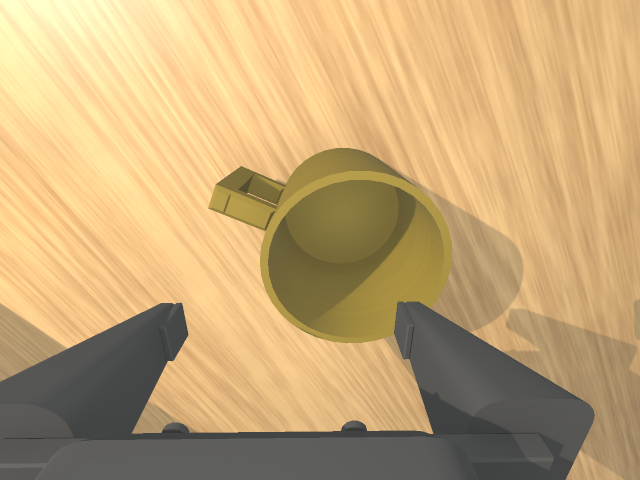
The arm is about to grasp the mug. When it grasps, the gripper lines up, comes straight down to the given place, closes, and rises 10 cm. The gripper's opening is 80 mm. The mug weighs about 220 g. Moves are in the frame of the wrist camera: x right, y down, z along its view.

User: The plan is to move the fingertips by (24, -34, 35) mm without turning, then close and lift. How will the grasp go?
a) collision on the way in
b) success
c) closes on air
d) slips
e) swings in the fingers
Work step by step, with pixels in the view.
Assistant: Open fingertips: (264, 231) and (425, 230)
Their height above the table: 60 mm
Way in: a finger hits the mug at (449, 242).
Answer: a

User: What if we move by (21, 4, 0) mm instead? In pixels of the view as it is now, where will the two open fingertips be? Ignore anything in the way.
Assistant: (241, 328) and (450, 327)

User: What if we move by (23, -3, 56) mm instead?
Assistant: (270, 288) and (412, 287)

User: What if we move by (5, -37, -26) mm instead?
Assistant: (163, 216) and (432, 215)

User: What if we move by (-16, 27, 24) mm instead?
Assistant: (172, 363) and (347, 362)

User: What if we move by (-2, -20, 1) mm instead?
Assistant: (181, 265) and (388, 264)

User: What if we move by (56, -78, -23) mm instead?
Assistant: (336, 82) and (594, 82)

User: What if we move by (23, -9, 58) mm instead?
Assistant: (271, 276) and (411, 275)

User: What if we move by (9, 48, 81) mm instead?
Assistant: (254, 361) and (378, 360)
